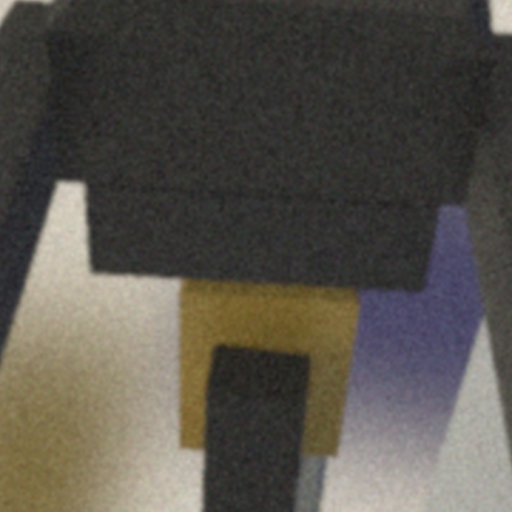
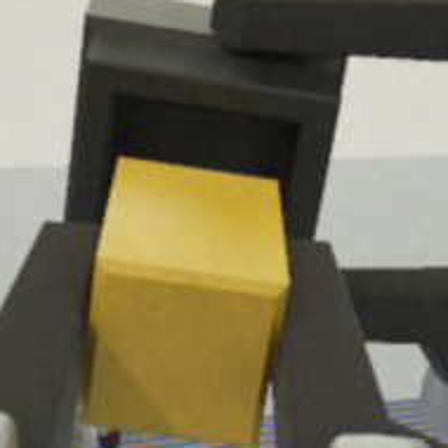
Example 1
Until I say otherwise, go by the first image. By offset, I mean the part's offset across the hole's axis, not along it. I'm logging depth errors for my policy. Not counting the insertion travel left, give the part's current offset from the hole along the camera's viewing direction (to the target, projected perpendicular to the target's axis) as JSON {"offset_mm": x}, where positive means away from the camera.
{"offset_mm": 0.6}

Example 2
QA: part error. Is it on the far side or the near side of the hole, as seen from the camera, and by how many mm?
Far side, 0.6 mm

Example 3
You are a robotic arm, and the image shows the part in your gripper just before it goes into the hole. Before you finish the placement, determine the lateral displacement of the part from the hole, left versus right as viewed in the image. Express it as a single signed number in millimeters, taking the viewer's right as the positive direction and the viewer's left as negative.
+1.1 mm
